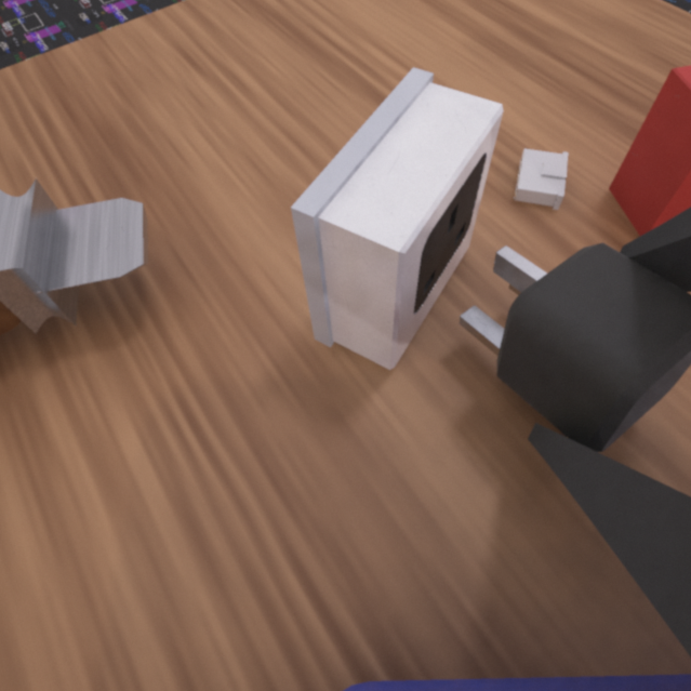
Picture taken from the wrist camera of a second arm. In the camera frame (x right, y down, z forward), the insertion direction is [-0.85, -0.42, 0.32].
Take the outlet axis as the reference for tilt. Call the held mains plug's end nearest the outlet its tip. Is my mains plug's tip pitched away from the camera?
Yes.

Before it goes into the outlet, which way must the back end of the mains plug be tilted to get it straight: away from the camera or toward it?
The back end must be tilted 19° away from the camera.

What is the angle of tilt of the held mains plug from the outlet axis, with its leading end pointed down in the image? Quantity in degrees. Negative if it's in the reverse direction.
-12

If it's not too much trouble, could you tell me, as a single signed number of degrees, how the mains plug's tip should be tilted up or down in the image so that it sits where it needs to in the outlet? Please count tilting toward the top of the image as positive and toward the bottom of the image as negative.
-12°

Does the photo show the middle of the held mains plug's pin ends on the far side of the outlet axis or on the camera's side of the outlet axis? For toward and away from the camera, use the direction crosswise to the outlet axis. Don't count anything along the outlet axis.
Far side

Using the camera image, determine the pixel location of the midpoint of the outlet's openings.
(449, 236)

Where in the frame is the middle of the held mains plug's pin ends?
(494, 275)

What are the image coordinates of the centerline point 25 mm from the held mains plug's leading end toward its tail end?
(562, 324)

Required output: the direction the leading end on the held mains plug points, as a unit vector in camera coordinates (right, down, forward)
[-0.58, -0.60, 0.55]

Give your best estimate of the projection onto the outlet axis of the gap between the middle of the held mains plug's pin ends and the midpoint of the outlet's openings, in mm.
16.1

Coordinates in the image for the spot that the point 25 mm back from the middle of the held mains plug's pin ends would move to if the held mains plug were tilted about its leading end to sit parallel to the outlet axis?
(577, 309)

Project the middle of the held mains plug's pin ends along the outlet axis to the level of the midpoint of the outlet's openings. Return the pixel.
(446, 255)
